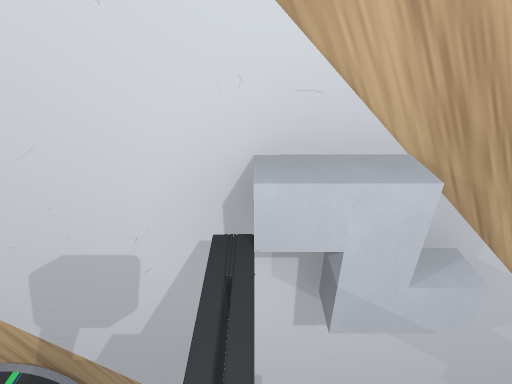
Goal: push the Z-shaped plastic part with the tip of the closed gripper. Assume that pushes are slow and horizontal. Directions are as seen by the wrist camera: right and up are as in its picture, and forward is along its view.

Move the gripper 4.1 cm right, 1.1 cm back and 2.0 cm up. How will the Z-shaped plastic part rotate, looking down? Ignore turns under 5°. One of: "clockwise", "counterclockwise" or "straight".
clockwise
